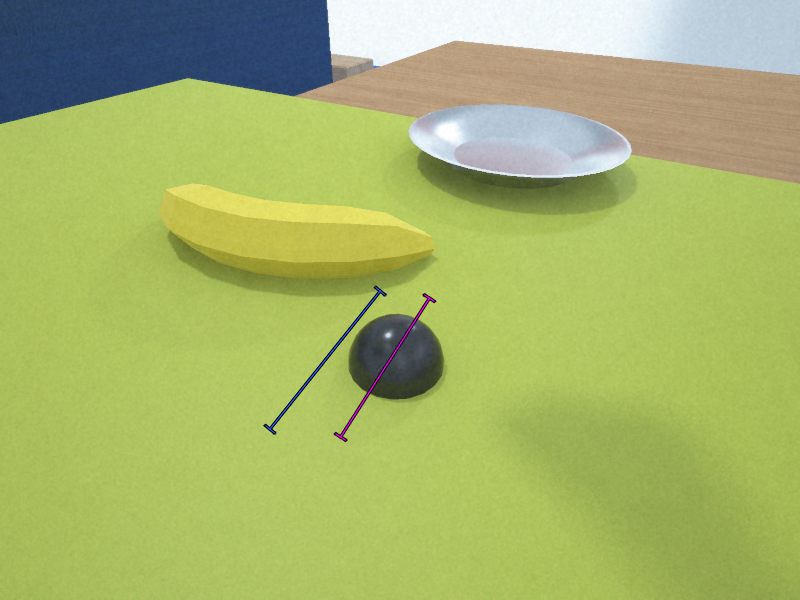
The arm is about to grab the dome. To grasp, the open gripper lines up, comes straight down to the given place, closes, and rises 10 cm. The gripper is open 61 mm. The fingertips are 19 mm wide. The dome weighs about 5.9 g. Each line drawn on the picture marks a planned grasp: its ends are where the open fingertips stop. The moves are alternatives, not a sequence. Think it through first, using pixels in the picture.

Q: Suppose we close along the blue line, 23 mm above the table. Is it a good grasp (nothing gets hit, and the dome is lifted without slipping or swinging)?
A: Open fingertips: (269, 429) and (380, 291)
Way in: clear.
Between the pads: nothing. They close 6 mm short of it.
Answer: No

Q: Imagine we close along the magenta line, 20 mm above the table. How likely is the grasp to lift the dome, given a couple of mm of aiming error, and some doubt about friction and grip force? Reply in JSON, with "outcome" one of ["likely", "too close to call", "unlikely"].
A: Open fingertips: (340, 436) and (429, 298)
Way in: clear.
Between the pads: nothing. They close 3 mm short of it.
Answer: {"outcome": "unlikely"}
